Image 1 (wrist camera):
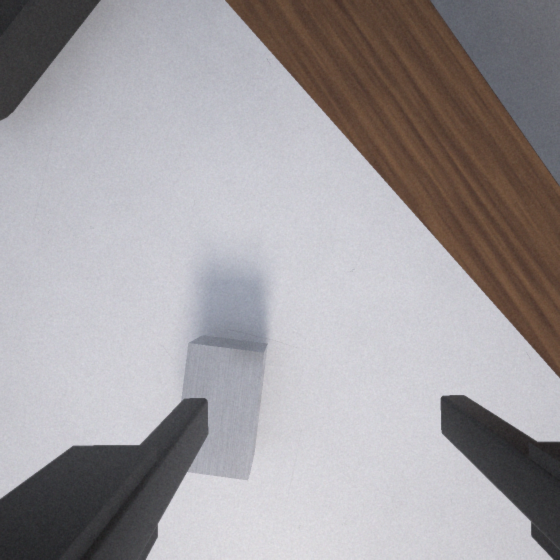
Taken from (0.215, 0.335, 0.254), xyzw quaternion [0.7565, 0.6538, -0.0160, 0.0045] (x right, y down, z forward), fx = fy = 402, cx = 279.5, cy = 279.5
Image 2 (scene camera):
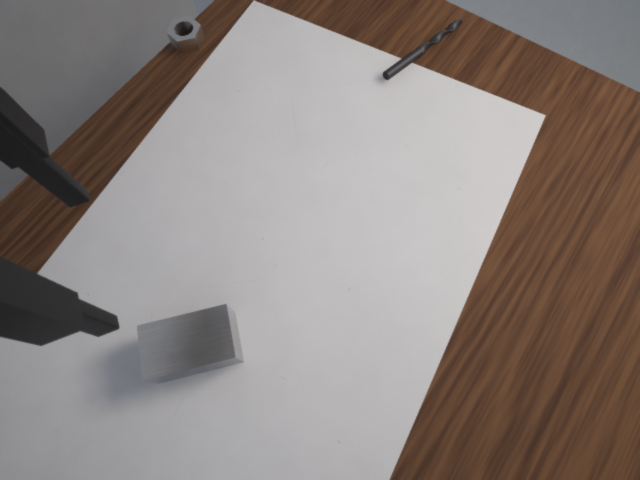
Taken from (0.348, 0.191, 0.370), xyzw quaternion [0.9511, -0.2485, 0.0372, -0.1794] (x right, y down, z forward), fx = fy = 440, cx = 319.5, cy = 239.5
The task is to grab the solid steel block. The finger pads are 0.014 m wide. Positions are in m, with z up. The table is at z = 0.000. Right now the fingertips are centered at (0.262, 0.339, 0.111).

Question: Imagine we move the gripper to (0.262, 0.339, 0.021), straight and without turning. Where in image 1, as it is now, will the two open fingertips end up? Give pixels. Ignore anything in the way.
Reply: (241, 365) and (381, 364)

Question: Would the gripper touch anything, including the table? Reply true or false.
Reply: true
